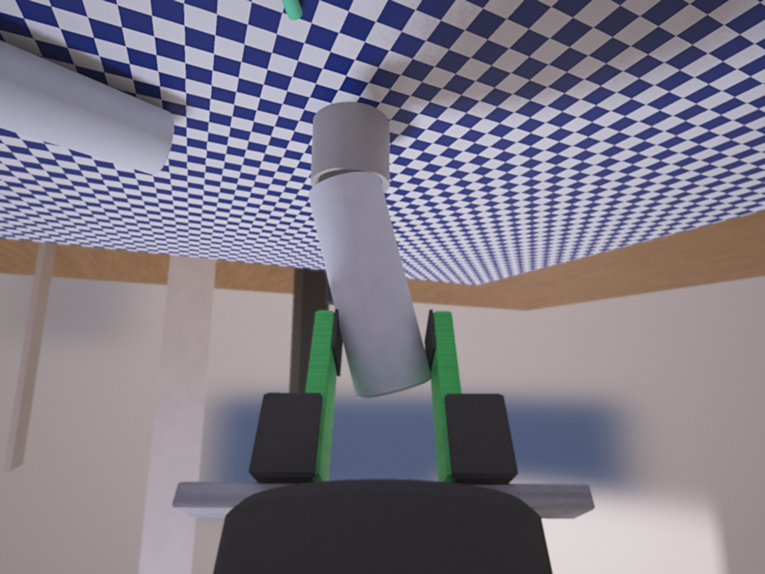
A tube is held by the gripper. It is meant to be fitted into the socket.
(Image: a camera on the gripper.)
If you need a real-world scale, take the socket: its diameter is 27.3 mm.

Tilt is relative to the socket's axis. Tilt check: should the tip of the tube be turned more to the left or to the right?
right
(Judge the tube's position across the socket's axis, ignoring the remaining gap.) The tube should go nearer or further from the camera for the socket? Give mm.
Further, 25 mm.
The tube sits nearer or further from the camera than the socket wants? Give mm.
Nearer, 25 mm.
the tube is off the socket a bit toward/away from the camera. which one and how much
toward, 25 mm
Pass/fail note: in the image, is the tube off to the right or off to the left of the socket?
Off to the left
